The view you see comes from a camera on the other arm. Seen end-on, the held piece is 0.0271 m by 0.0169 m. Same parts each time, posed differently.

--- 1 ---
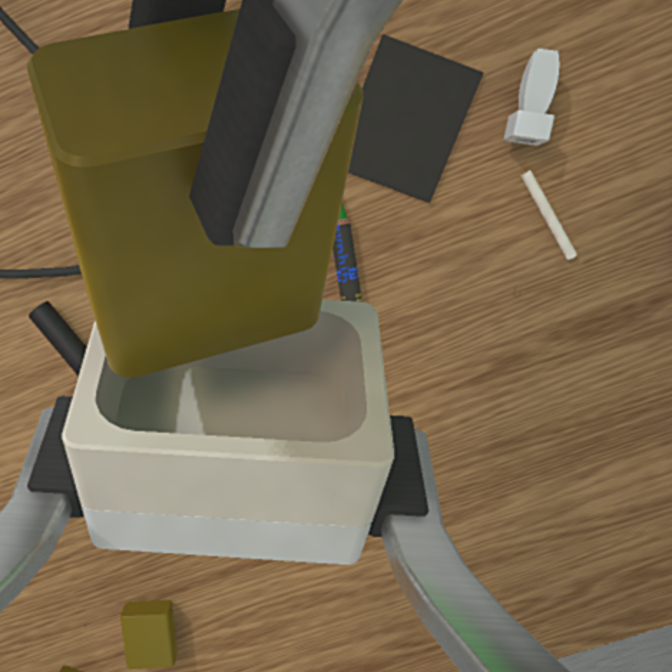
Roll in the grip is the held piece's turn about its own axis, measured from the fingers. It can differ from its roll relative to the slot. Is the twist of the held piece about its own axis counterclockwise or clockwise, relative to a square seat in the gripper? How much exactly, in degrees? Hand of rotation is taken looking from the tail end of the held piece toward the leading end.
counterclockwise, 1°
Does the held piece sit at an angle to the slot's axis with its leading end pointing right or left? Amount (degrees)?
0°
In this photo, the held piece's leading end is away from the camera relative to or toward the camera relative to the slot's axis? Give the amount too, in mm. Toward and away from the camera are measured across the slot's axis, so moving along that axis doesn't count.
away, 6.6 mm
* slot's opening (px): [233, 365]
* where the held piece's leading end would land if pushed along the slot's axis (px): [202, 329]

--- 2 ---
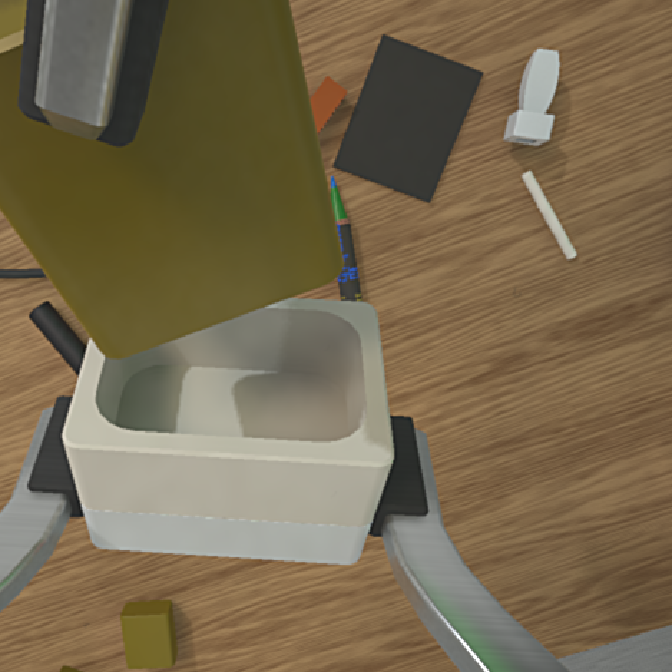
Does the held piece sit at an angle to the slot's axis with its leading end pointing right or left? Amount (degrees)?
right, 17°
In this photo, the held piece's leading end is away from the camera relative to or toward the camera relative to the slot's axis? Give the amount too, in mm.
toward, 0.1 mm
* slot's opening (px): [233, 365]
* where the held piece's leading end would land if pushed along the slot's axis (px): [211, 366]

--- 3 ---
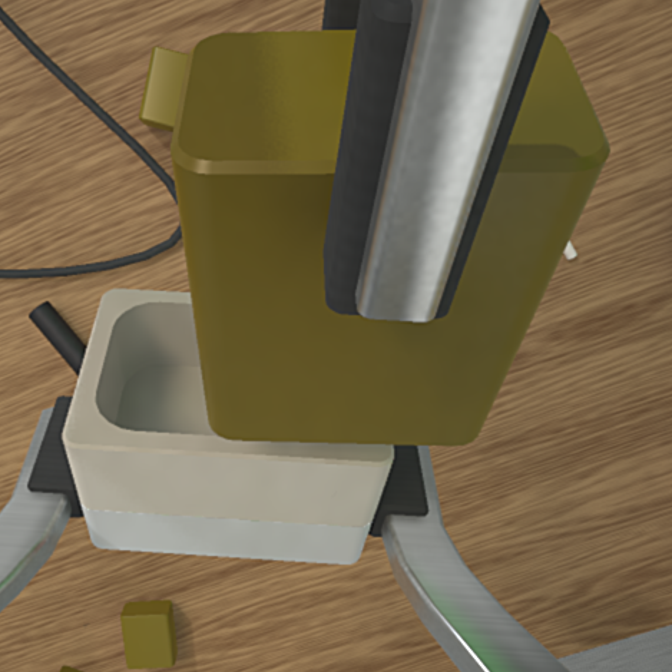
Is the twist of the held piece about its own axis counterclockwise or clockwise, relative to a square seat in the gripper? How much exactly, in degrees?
0°
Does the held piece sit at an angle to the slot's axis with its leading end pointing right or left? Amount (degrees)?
right, 3°
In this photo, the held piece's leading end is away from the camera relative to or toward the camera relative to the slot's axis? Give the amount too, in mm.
toward, 9.3 mm
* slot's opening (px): [233, 365]
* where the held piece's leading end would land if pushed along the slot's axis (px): [328, 433]

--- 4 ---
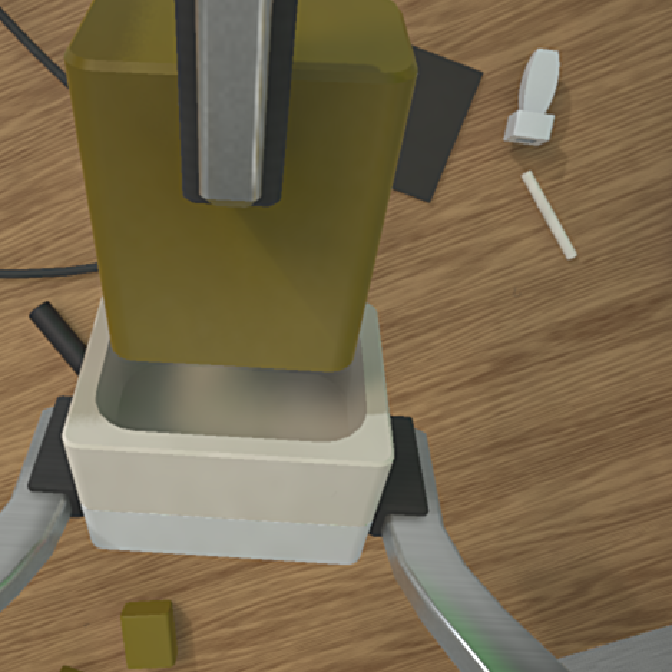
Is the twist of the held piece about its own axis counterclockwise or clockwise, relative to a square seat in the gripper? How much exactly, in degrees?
0°
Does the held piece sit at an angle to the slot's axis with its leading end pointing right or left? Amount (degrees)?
0°
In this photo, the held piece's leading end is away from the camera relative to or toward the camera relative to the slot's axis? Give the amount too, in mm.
0.0 mm
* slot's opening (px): [233, 365]
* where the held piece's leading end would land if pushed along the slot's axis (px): [233, 365]

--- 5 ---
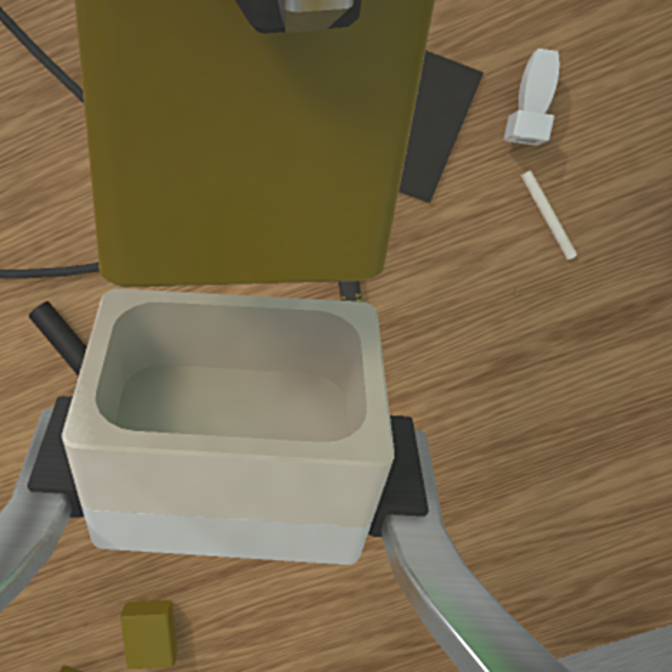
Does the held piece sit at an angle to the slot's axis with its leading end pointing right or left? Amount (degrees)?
left, 1°
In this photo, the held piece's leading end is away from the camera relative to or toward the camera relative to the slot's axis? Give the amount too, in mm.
toward, 2.5 mm
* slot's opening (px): [233, 365]
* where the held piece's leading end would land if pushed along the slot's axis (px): [232, 380]

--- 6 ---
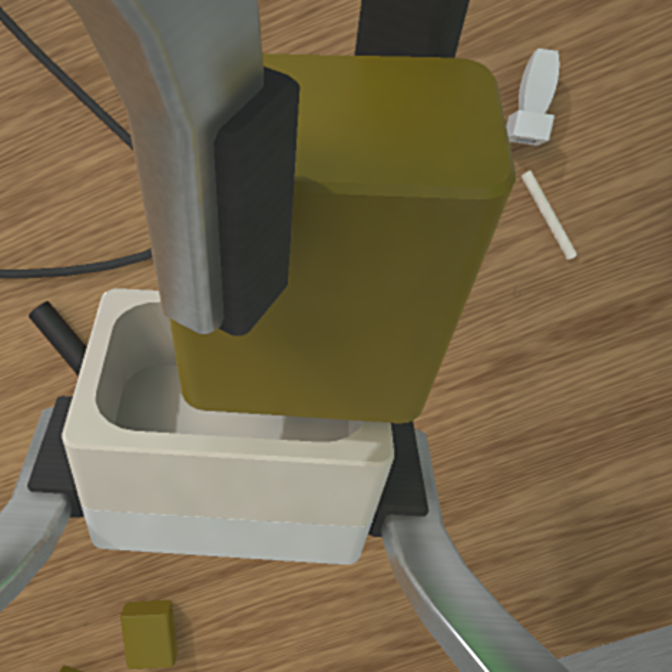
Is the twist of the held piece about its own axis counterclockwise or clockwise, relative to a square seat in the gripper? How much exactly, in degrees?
counterclockwise, 29°
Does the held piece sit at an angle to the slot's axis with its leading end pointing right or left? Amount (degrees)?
right, 2°
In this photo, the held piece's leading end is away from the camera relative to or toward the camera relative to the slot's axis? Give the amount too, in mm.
toward, 2.9 mm
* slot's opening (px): [233, 365]
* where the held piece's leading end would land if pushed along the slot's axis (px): [298, 388]

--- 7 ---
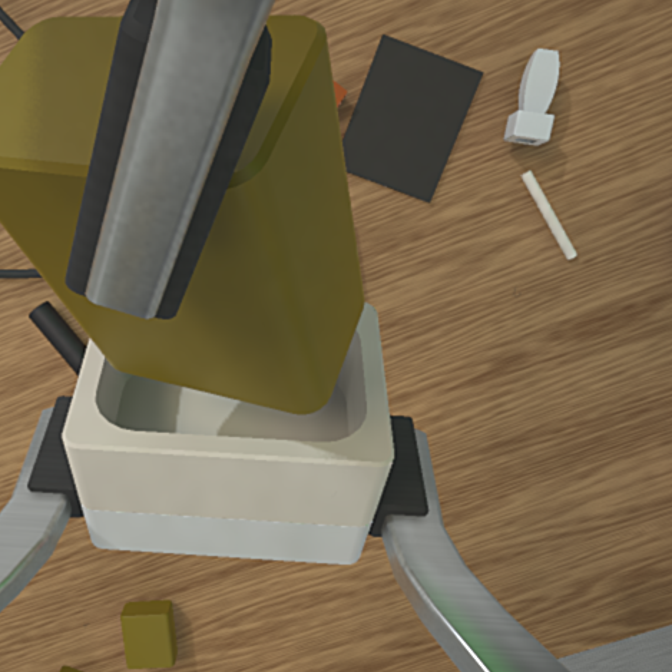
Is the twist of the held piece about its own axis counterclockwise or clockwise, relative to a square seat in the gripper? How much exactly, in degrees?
clockwise, 22°
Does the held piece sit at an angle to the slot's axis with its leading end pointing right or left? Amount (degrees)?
right, 15°
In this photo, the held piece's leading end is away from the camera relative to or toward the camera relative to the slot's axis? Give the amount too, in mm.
toward, 3.3 mm
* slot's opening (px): [233, 365]
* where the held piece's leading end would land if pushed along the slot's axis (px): [231, 384]

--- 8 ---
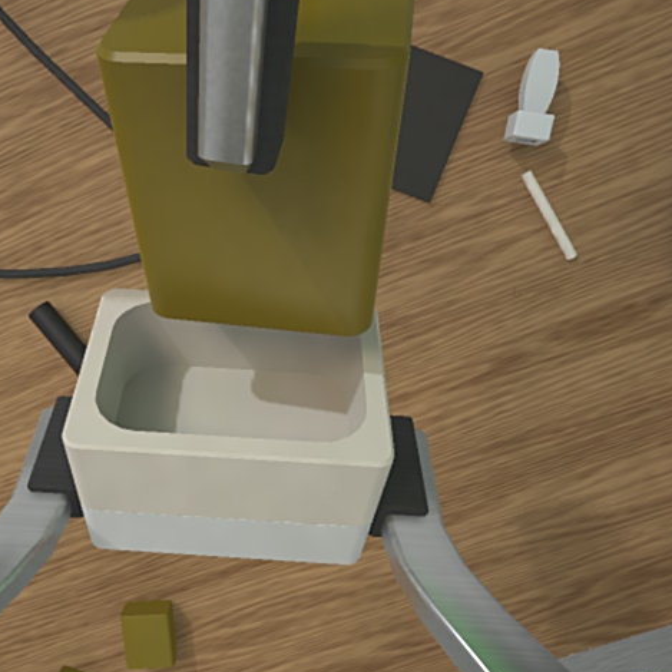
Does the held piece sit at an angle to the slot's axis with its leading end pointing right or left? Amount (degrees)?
right, 5°
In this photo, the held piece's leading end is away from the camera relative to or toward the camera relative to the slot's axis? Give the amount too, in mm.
away, 8.2 mm
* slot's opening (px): [233, 365]
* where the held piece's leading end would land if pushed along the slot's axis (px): [263, 323]
